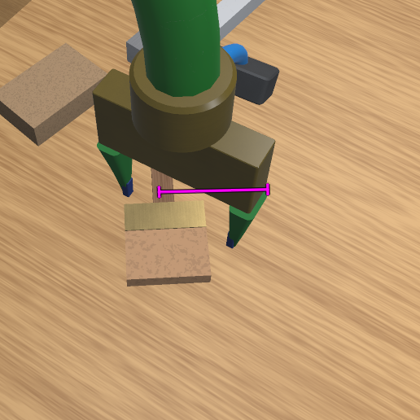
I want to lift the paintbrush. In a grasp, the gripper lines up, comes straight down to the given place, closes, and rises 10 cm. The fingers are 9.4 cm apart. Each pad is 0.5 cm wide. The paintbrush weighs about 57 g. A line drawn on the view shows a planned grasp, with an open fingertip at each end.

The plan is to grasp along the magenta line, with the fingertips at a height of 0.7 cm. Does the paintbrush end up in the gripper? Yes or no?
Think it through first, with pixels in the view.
Open fingertips: (159, 191) and (267, 189)
Way in: a finger hits the paintbrush at (157, 192).
Answer: No
